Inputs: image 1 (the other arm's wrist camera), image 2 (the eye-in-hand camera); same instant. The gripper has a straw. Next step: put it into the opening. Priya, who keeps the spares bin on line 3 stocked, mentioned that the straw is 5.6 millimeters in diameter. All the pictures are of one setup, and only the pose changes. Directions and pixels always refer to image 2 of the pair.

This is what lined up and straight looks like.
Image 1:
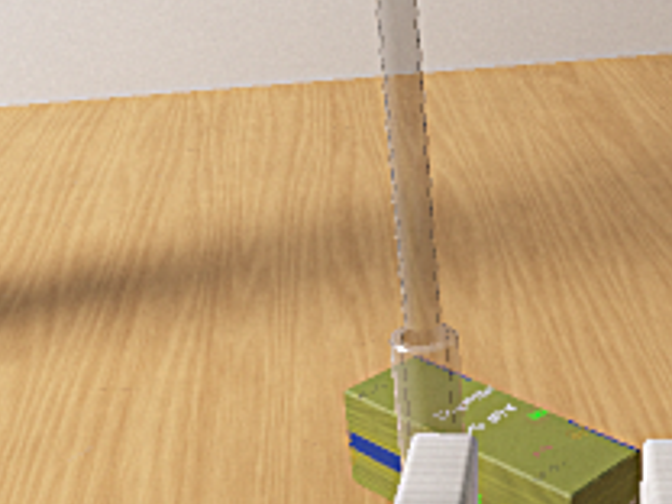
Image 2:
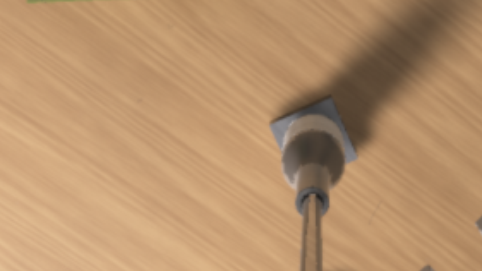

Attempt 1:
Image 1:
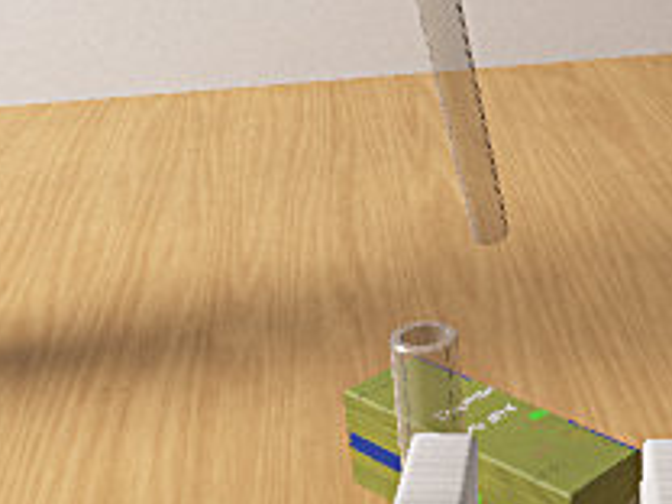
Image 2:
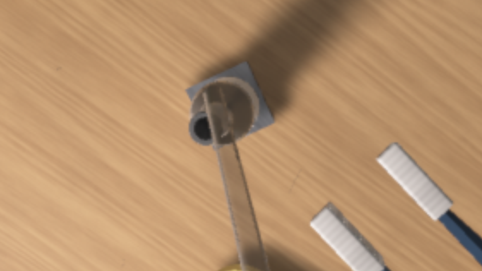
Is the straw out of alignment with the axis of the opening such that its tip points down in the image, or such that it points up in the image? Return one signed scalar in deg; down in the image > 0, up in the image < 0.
-19
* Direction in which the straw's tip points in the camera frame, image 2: [-0.17, -0.50, 0.85]

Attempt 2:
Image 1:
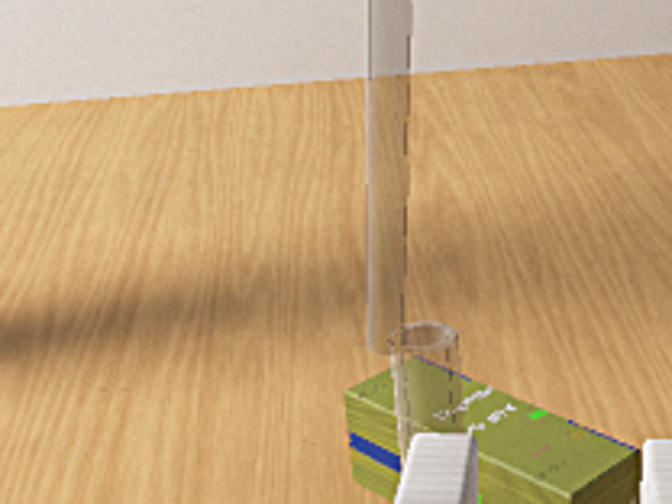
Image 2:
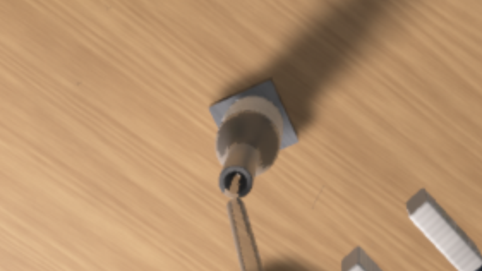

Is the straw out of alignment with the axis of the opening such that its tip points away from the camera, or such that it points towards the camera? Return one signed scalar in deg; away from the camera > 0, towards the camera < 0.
3
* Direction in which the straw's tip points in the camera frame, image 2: [-0.13, -0.29, 0.95]
